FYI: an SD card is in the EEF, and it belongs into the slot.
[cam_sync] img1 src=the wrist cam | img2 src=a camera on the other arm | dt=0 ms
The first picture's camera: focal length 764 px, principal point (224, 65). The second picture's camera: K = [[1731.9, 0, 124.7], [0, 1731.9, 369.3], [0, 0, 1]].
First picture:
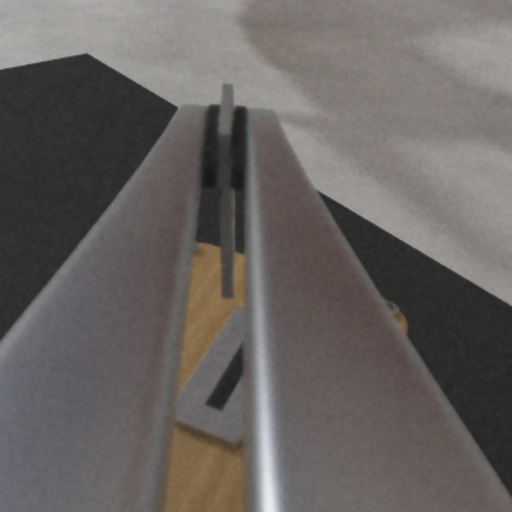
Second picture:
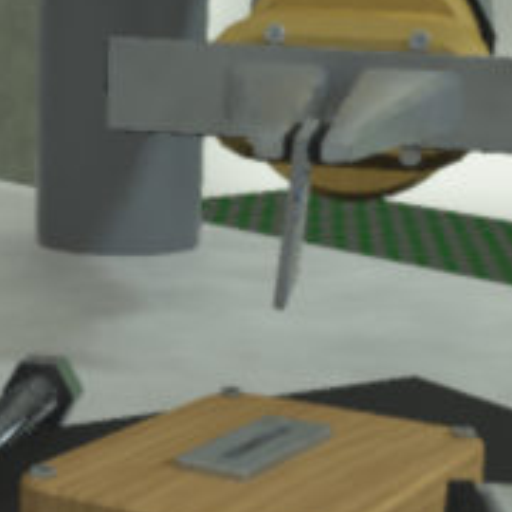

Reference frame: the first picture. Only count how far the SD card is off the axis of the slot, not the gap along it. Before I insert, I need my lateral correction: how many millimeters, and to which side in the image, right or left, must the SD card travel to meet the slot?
4 mm, right
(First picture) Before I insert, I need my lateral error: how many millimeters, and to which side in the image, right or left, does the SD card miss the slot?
4 mm, left
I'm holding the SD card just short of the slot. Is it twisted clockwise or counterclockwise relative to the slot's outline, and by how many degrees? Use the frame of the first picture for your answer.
Counterclockwise, 22 degrees.
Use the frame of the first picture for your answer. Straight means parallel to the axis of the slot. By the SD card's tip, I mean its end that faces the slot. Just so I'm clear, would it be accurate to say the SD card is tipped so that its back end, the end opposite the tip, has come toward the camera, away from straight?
No
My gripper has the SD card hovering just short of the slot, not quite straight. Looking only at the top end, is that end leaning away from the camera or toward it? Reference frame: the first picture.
Away from the camera.
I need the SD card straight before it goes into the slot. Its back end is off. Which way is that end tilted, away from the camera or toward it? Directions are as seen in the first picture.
Away from the camera.
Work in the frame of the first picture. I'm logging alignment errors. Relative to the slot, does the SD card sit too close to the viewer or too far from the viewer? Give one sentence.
It sits too close to the viewer.
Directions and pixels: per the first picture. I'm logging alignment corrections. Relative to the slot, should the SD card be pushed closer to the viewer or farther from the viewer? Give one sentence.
It should be pushed farther from the viewer.
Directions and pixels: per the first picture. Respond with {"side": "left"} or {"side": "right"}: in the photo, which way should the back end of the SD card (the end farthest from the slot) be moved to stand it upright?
{"side": "right"}
